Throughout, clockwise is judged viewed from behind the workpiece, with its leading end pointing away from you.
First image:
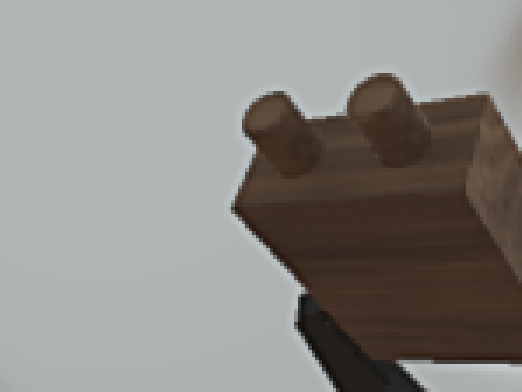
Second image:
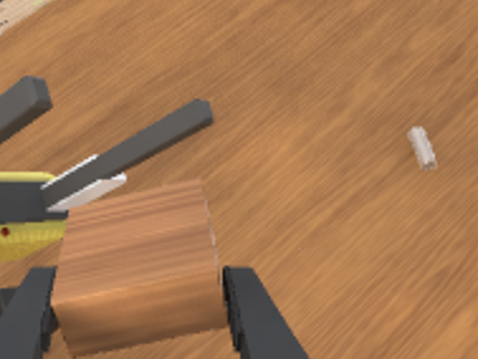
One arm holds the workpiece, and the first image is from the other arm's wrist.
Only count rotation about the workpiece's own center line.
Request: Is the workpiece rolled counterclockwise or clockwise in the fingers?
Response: Counterclockwise
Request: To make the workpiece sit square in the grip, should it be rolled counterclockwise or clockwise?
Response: Clockwise
